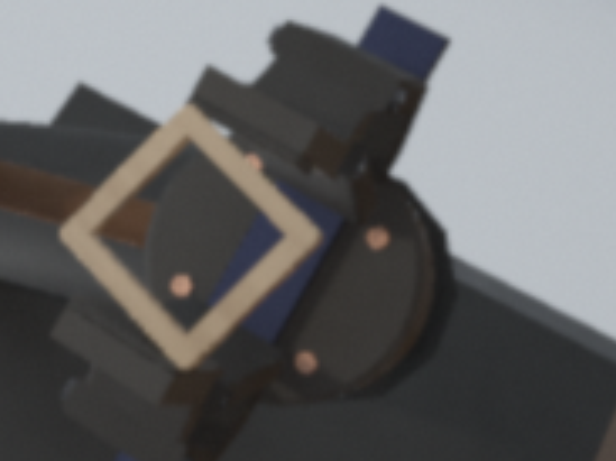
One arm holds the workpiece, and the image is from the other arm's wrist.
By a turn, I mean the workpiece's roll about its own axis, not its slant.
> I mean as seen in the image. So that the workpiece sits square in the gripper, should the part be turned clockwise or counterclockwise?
counterclockwise

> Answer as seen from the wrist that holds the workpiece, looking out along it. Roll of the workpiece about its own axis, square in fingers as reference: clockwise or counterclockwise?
counterclockwise

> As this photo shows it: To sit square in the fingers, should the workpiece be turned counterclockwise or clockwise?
counterclockwise
